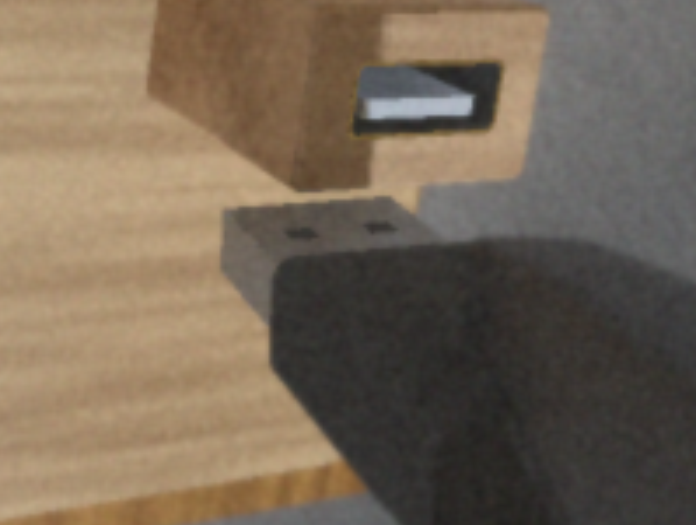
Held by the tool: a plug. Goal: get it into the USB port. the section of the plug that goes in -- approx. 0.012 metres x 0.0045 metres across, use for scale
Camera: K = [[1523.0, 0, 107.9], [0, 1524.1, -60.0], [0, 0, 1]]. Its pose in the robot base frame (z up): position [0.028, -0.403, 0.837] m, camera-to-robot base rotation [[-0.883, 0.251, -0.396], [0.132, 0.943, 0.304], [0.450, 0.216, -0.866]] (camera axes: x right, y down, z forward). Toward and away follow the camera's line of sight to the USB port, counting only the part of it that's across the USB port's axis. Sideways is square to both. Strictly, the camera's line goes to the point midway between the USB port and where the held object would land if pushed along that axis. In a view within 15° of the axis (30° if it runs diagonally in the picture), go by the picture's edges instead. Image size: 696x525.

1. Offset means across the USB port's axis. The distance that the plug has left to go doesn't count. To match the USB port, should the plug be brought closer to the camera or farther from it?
Farther
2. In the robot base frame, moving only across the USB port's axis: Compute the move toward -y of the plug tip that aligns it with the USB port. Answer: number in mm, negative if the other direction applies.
5.5
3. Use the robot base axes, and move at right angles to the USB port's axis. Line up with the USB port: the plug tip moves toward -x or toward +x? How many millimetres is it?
11.8 mm -x
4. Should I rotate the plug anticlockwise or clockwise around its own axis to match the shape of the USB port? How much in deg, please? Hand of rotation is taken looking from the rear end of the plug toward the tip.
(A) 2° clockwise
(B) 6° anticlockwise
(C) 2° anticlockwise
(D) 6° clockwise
D
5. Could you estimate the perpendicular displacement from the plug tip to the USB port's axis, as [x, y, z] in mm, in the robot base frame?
[-11.8, -5.5, 0.0]
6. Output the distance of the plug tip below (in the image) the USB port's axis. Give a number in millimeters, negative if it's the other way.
12.0
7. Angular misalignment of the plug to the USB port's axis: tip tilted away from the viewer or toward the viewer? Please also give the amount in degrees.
13° away
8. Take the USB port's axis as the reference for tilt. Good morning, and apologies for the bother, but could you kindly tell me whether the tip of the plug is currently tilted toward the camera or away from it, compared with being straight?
Away
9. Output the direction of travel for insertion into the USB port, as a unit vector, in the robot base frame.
[0.00, 0.00, -1.00]
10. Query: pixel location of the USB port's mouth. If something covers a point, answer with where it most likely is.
[427, 98]
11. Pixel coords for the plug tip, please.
[306, 233]
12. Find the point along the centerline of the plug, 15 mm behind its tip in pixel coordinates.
[403, 325]
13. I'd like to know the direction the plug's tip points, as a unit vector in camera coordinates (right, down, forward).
[-0.25, -0.17, 0.95]
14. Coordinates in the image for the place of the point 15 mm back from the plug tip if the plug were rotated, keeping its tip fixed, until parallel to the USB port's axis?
[451, 332]
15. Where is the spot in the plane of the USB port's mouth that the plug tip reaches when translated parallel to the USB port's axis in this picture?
[293, 224]
